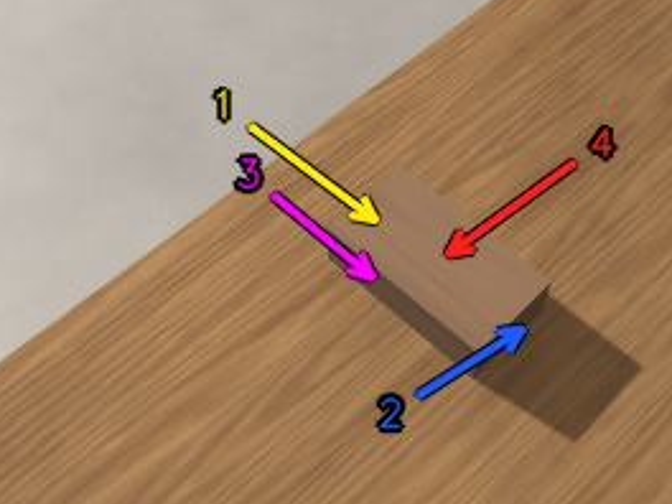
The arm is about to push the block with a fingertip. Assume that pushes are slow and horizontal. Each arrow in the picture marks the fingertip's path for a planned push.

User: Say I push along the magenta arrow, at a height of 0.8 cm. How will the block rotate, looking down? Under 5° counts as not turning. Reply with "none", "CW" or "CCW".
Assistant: CCW

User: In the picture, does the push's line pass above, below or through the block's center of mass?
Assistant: Below it

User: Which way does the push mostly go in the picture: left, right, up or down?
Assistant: right

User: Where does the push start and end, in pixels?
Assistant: From (274, 196) to (371, 276)
